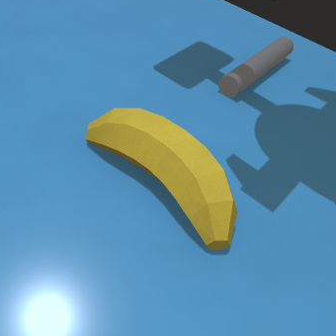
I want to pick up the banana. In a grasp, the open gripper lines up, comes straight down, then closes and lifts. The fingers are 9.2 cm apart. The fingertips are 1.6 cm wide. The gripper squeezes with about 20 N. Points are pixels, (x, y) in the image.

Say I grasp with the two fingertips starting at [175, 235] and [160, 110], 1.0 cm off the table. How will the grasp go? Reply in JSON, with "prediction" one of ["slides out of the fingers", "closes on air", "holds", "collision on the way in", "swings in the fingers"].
{"prediction": "holds"}
